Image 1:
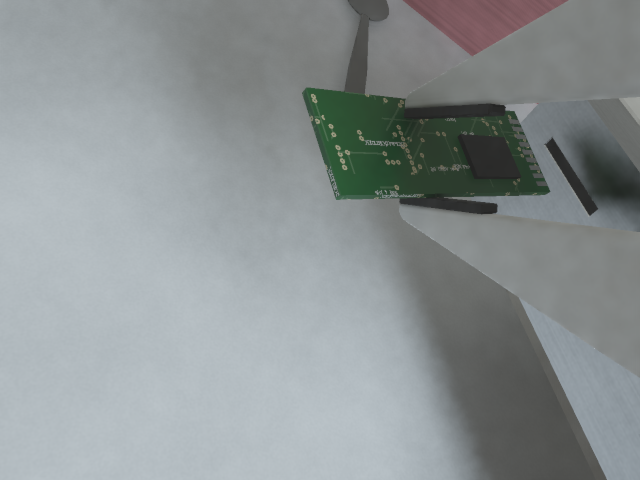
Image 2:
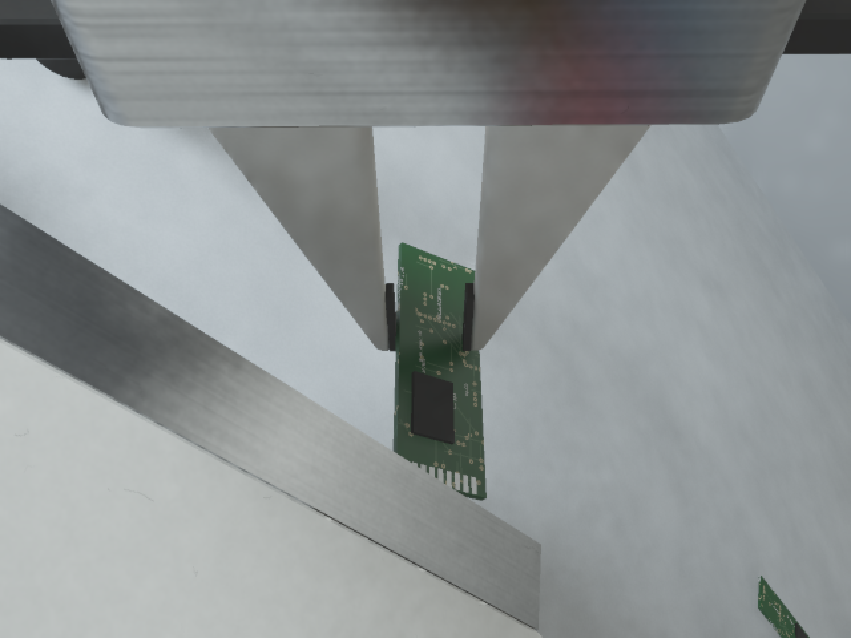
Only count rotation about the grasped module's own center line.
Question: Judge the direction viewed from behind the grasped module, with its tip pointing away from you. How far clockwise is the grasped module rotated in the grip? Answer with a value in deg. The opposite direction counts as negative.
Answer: -32
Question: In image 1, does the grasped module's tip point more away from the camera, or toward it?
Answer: away
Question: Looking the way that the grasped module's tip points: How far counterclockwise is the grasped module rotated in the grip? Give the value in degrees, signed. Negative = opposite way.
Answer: +32
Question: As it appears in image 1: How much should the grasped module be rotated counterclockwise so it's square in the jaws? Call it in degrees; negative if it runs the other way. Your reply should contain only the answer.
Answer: -32
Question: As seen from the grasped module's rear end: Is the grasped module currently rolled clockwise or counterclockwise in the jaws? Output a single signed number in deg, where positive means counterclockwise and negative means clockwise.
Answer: +32
